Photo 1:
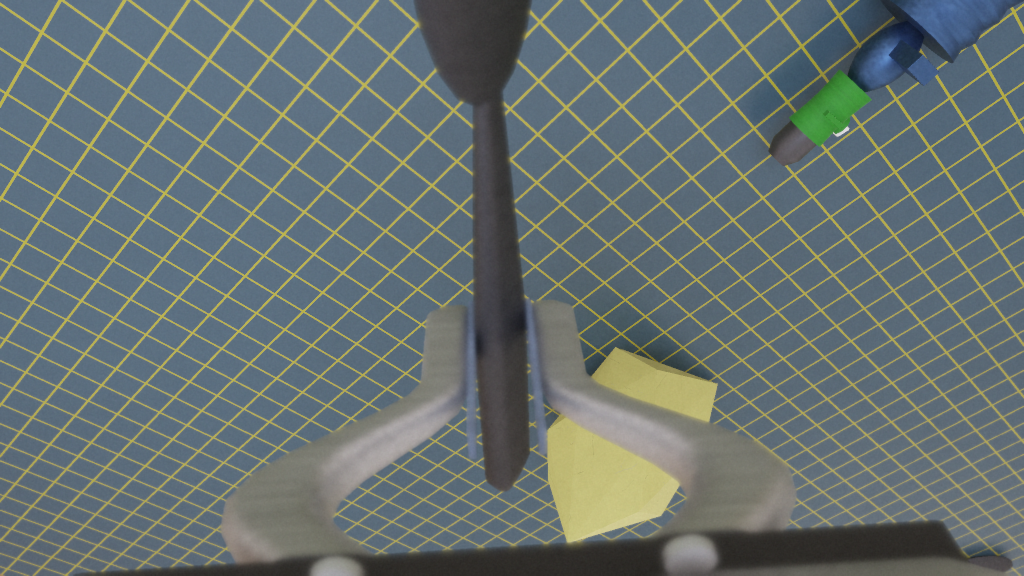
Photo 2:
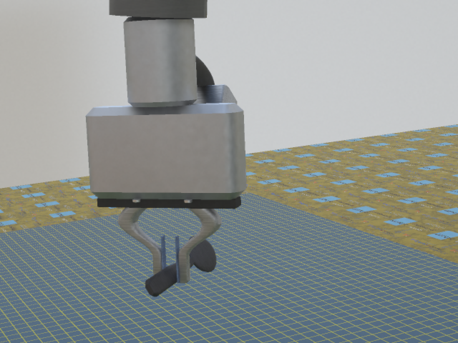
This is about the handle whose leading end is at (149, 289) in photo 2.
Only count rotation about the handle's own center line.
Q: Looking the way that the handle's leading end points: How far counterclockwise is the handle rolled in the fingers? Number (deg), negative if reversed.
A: -31
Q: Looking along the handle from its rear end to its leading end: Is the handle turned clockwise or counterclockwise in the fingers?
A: clockwise
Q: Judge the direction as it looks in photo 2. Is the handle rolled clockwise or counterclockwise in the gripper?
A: counterclockwise
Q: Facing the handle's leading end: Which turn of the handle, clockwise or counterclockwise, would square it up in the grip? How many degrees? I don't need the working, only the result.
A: clockwise, 31°
